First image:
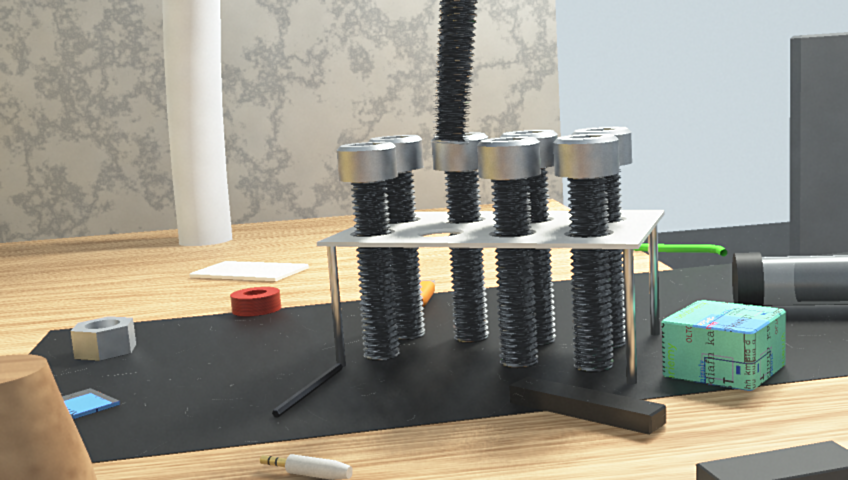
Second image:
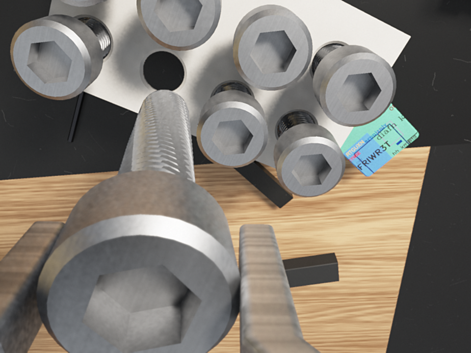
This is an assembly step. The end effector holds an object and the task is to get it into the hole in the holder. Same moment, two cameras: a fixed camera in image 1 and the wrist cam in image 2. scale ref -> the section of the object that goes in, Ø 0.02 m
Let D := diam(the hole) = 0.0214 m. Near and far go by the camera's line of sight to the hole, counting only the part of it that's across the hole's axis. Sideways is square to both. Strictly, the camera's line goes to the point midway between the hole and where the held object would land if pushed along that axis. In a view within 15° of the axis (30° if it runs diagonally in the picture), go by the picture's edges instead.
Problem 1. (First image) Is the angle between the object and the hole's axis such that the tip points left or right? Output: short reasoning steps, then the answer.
Tip at (450, 143)
50 mm back along its center line: (456, 43)
If it were straight, that would be at (443, 42)
The difference has a component of 12.3 px right
At about 2.01 px/mm, that's 12.3 / 2.01 = 6.1 mm
Its back end leans asin(6.1 / 50) = 7° that way, so its tip points left
Final answer: left

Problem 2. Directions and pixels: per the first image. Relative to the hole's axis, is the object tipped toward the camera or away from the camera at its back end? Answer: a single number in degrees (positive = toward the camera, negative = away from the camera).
-5

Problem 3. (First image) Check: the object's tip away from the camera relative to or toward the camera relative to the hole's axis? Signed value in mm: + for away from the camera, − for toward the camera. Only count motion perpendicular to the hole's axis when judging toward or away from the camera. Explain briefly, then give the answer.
The first image: tip at (450, 143), hole at (440, 232)
The second image: tip at (164, 112), hole at (163, 72)
Let g be the gap along the axis, d the offset away from the first image's camera, and s the offset to the right in the first image
s ≈ 7.7 mm
In the first image it looks 44.7 mm out along the axis: 0.98 g + 0.17 d = 44.7
In the second image it looks 13.3 mm out along the axis: 0.29 g - 0.82 d - 0.5 s = 13.3
Solving: g = 46.4 mm, d = -4.5 mm
Final answer: -4.5
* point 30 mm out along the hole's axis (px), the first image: (436, 175)
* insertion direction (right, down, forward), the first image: [0.07, 0.98, 0.18]
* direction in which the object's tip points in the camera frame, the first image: [-0.06, 0.99, 0.09]
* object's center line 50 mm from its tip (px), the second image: (159, 155)
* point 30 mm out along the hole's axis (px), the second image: (152, 89)
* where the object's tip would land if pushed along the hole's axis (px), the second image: (178, 82)
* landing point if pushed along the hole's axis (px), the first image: (455, 233)
